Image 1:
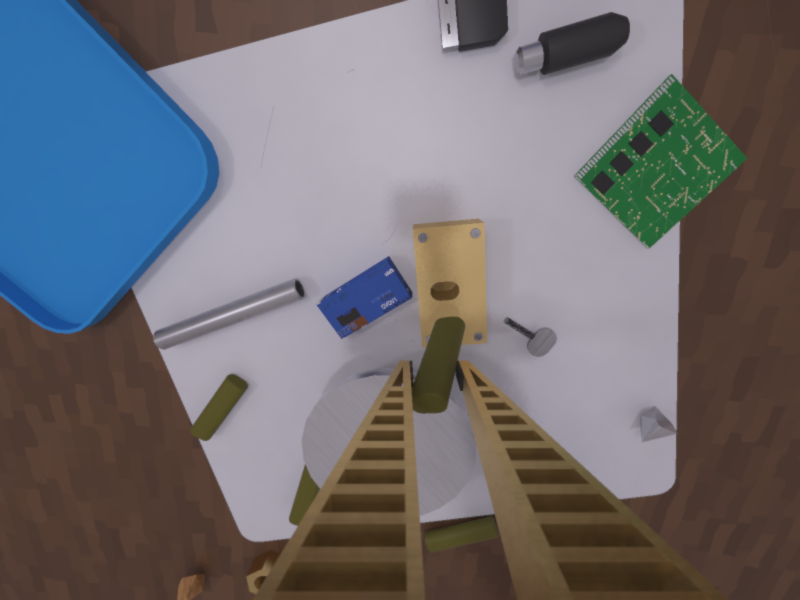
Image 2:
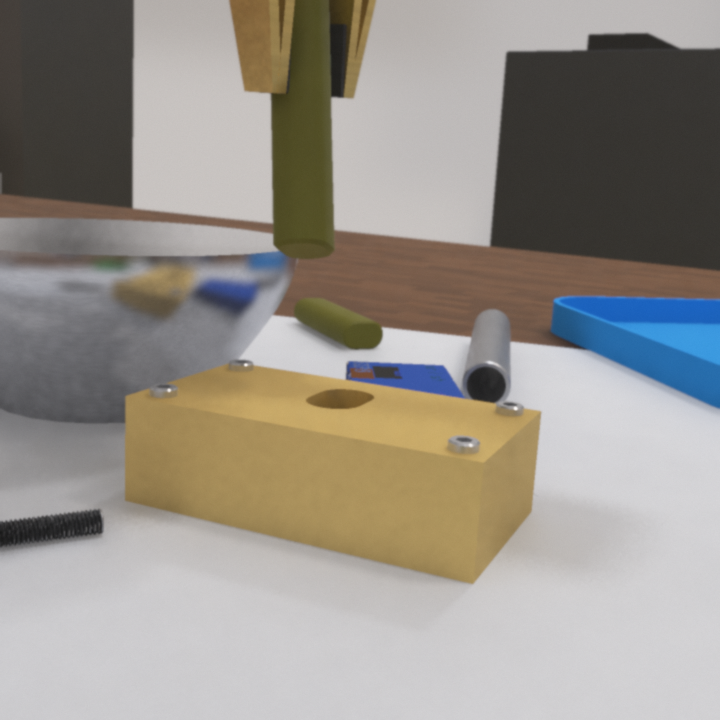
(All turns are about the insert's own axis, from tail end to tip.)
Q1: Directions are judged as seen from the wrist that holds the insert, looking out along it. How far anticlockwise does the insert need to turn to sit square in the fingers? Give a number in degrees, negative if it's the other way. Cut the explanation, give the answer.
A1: -20
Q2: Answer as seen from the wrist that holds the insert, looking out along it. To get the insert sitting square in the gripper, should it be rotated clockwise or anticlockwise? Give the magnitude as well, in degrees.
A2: 20° clockwise
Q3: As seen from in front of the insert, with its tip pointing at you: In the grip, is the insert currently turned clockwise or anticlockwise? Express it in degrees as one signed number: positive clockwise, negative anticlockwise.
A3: 20
